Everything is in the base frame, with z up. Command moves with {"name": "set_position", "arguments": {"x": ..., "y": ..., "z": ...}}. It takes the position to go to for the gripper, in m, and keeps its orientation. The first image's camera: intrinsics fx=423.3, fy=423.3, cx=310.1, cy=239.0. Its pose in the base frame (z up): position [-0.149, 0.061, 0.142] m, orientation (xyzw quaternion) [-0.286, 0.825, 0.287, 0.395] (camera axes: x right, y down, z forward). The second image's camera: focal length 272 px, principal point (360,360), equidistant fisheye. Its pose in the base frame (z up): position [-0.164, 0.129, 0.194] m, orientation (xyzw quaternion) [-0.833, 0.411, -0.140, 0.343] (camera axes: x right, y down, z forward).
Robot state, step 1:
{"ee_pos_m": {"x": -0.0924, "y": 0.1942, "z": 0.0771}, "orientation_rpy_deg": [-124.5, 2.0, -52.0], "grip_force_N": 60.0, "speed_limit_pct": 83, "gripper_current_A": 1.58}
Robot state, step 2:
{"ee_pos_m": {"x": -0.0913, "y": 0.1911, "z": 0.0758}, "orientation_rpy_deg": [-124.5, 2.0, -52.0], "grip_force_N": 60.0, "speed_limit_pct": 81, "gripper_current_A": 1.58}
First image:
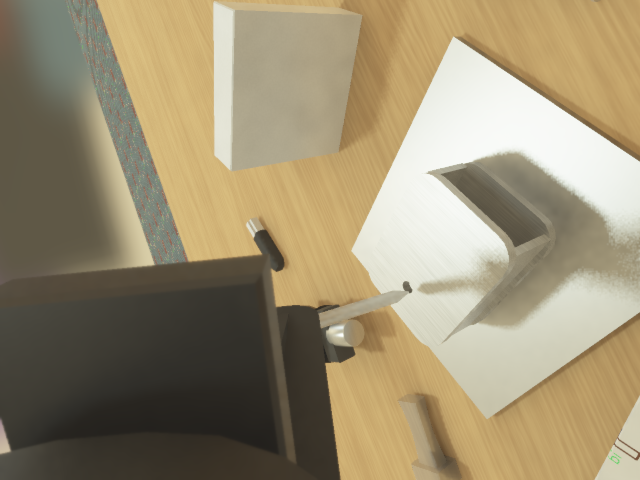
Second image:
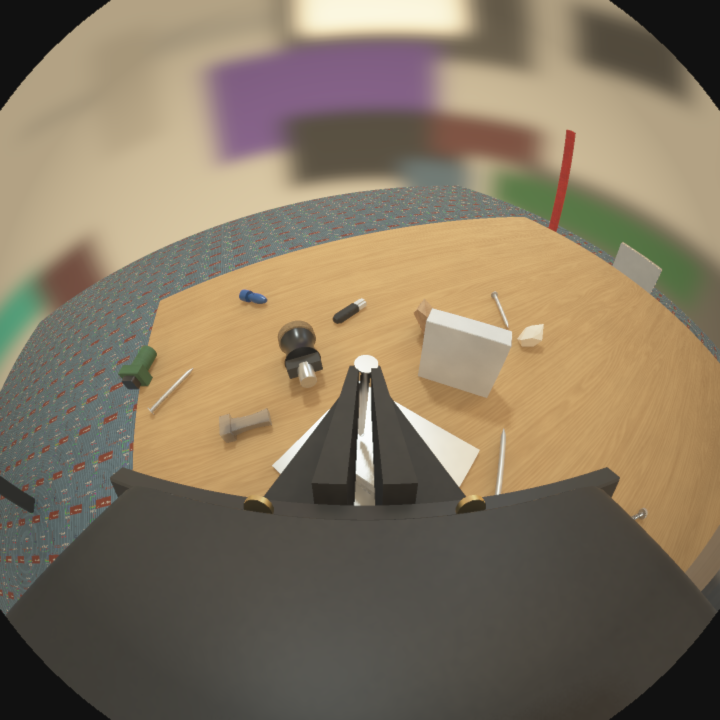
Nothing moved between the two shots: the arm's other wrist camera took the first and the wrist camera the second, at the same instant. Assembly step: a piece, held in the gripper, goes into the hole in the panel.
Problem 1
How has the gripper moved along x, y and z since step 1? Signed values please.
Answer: {"x": 0.0011, "y": -0.0031, "z": -0.0013}
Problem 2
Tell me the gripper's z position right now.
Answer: 0.0758 m
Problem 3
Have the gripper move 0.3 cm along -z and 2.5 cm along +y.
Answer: {"name": "set_position", "arguments": {"x": -0.0913, "y": 0.2161, "z": 0.0728}}
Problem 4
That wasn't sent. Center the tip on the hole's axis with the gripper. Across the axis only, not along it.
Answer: {"name": "set_position", "arguments": {"x": -0.0882, "y": 0.1934, "z": 0.0758}}
